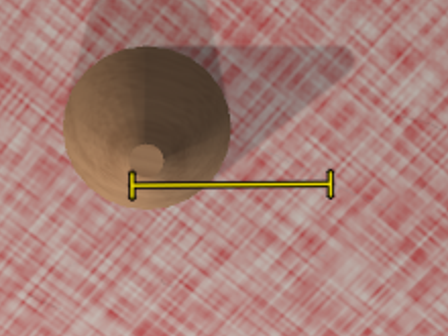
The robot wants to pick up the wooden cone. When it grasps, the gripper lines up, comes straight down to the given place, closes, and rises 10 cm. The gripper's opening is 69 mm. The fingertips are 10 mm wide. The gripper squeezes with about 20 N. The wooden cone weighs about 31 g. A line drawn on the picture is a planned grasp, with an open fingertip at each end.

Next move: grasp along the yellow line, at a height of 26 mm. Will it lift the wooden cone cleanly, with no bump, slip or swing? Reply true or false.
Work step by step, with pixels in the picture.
Open fingertips: [132, 185] and [330, 184]
Way in: a finger hits the wooden cone at [131, 179].
Answer: false
